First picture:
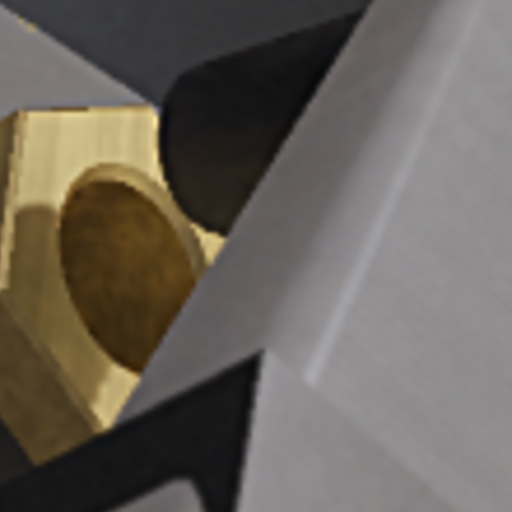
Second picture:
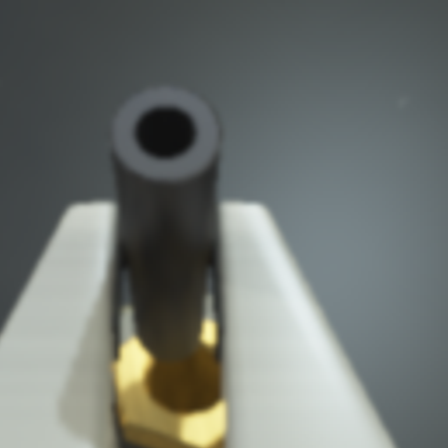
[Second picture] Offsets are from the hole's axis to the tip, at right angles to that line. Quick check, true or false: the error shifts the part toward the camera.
False

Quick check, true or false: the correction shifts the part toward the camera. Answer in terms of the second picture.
True

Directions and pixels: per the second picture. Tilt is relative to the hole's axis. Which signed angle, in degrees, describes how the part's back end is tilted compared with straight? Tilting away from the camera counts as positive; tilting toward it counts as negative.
-16°

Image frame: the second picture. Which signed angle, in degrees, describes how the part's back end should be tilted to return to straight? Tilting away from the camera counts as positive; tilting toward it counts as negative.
+16°

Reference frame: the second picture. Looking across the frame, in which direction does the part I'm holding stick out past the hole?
To the left.
